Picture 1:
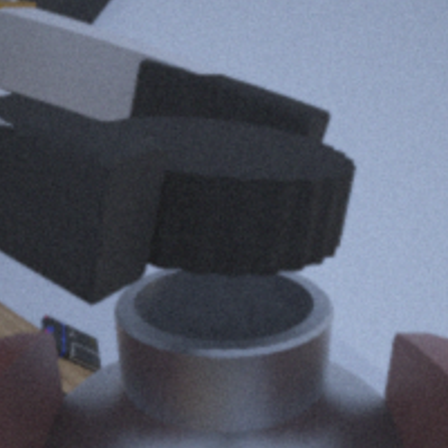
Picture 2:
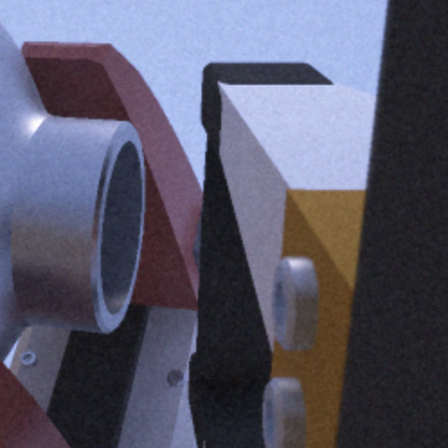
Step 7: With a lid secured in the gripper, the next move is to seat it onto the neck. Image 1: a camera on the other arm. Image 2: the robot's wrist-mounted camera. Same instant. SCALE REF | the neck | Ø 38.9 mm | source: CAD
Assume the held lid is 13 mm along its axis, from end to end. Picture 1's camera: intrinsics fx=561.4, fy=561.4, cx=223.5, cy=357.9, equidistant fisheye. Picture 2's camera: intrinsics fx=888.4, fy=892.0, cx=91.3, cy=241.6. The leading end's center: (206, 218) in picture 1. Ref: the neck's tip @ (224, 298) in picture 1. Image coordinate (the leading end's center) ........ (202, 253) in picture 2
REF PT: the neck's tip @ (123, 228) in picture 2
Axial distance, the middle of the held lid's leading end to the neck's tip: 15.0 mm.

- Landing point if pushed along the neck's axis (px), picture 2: (120, 245)
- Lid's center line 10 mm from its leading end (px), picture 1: (213, 160)
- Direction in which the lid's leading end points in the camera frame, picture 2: [-0.99, -0.05, 0.14]
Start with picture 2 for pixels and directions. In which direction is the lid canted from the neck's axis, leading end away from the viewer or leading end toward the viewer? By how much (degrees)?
Toward, 6°
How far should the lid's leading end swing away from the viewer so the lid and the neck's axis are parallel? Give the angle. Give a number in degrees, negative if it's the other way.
6
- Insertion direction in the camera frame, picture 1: [0.00, 0.86, 0.50]
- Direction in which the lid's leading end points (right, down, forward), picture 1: [-0.11, 0.83, 0.55]
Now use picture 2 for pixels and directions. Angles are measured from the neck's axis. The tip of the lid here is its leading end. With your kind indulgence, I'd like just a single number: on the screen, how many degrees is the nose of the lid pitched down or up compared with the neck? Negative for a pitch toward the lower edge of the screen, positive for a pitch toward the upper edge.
-3°
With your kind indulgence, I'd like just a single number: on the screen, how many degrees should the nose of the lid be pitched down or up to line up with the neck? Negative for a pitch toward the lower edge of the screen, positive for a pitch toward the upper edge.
+3°
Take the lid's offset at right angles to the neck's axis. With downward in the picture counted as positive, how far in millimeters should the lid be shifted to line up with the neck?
-3.2 mm
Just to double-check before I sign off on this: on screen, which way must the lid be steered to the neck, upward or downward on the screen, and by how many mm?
Upward, 3.2 mm
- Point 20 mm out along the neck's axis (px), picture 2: (232, 238)
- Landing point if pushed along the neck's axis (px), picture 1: (207, 301)
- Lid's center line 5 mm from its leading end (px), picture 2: (230, 255)
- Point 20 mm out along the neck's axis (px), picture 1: (224, 187)
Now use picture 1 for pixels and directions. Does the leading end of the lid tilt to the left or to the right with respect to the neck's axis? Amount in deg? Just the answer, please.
Left, 6°
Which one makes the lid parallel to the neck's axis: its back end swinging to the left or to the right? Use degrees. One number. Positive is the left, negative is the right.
6
